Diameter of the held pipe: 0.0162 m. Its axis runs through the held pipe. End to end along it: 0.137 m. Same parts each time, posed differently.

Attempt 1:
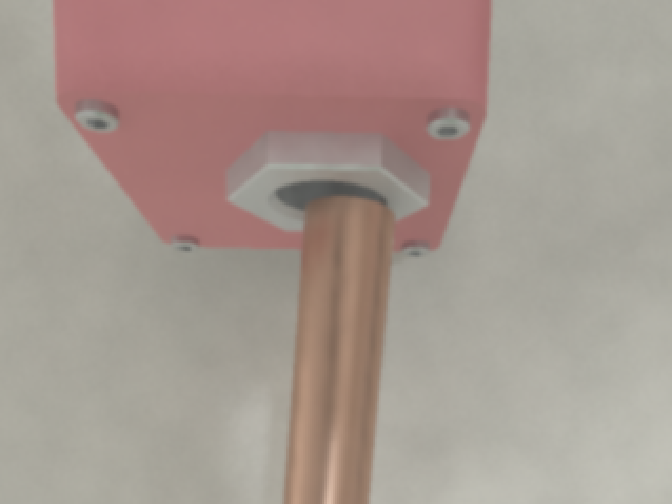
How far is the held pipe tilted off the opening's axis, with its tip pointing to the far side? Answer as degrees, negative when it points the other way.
0
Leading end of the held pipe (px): (350, 213)

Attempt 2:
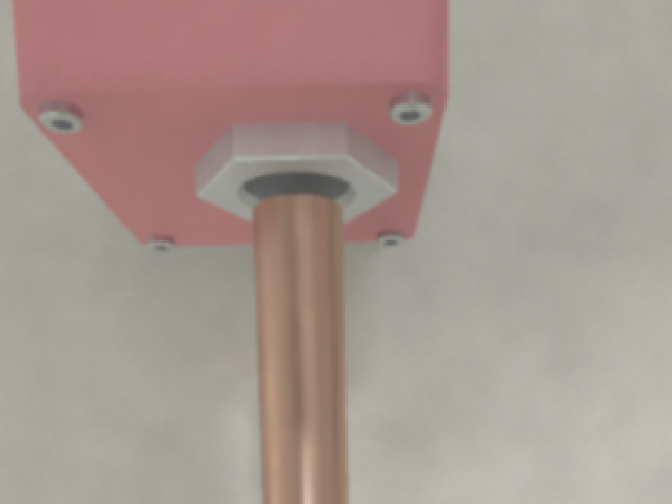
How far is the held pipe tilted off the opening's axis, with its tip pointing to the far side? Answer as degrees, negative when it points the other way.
0
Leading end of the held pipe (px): (297, 211)

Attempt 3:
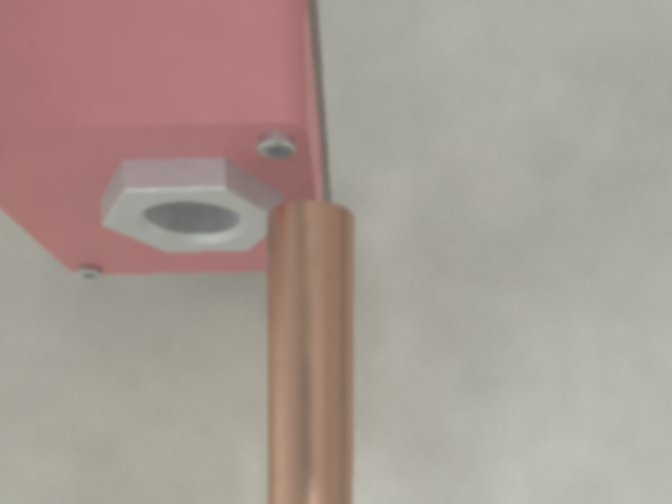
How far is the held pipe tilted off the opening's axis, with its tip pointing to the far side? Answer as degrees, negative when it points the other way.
0
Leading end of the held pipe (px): (310, 218)
